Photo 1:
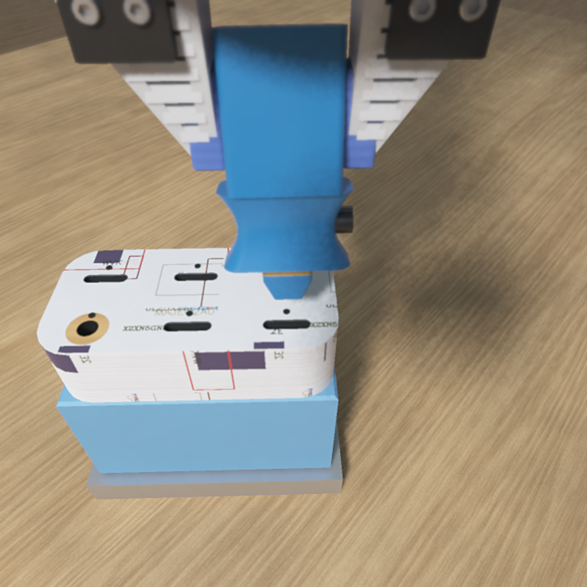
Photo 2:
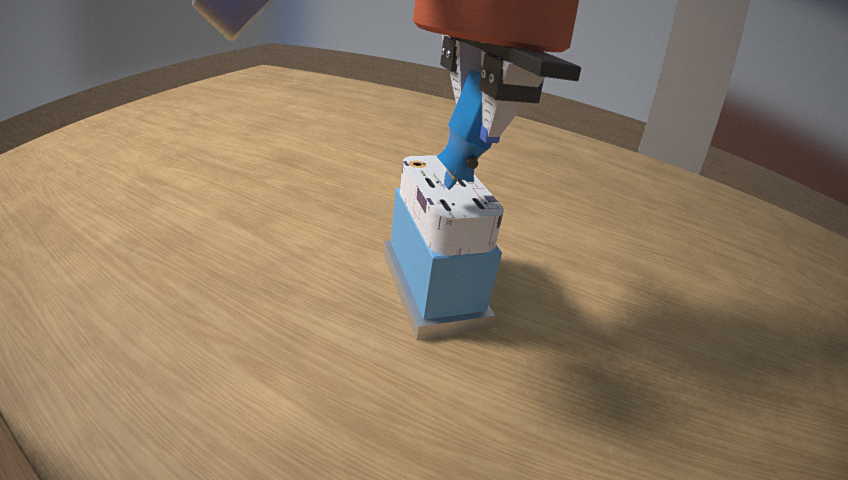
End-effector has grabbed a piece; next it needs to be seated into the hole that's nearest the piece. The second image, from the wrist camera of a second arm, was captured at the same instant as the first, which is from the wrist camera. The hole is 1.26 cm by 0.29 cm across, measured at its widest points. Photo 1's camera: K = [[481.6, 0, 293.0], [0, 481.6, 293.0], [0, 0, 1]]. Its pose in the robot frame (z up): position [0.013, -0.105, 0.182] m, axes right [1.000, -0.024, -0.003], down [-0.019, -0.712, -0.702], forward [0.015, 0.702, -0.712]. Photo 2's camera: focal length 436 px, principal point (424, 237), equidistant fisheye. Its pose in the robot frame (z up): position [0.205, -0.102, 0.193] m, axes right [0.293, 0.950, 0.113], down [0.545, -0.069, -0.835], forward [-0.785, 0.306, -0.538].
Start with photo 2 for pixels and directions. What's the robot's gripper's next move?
Swing the piece's tail end 14° to the left and 7° toward the viewer, pivoting on its tip. Move the piece 1 mm to the right and 1 mm away from the viewer. Then slide it straight in.

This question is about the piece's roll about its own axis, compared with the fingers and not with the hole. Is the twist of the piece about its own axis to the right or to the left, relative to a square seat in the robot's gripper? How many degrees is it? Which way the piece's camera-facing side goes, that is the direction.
0°
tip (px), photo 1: (288, 298)
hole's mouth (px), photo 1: (286, 324)
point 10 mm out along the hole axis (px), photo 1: (286, 299)
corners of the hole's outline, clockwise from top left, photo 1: (264, 320), (309, 319), (309, 328), (264, 328)
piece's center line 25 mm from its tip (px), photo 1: (285, 204)
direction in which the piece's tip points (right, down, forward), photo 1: [0.02, 0.86, 0.50]
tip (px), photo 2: (446, 186)
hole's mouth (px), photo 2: (445, 205)
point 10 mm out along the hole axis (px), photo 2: (447, 188)
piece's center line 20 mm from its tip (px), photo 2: (461, 152)
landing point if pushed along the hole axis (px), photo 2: (444, 205)
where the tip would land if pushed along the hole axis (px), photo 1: (288, 327)
